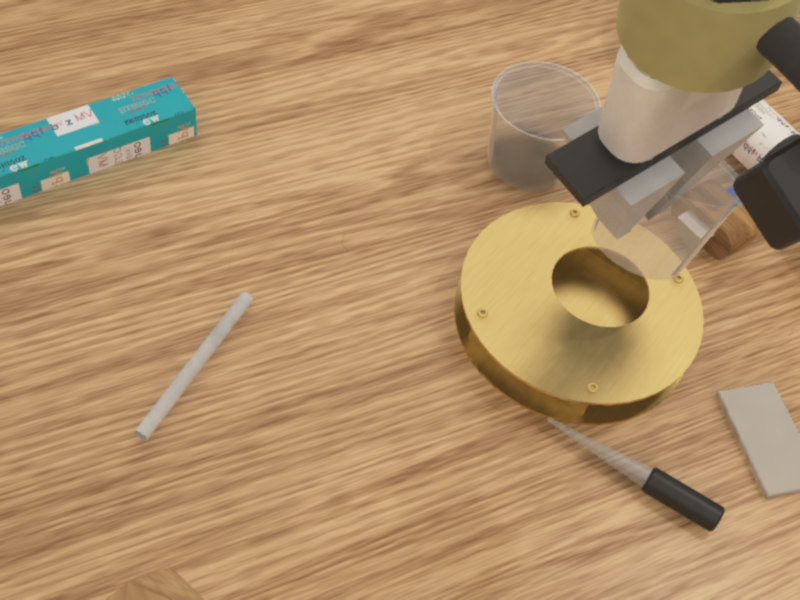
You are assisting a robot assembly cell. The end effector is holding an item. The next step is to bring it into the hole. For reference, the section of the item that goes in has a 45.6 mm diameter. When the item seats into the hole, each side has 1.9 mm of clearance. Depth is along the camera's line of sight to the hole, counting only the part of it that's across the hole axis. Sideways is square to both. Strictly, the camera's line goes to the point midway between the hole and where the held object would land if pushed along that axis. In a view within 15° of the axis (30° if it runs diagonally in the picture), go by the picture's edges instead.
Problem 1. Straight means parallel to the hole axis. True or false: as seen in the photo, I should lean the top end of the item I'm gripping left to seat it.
True

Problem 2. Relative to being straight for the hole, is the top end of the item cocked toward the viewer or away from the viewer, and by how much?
Away from the viewer, 19°

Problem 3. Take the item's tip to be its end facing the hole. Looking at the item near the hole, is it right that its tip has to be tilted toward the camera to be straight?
No

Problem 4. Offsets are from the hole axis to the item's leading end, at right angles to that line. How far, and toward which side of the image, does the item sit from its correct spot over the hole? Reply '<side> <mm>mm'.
right 7.7mm

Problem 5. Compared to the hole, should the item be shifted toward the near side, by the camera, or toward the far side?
Toward the far side, 2.0 mm.

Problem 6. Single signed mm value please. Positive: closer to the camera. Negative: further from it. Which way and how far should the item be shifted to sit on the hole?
-2.0
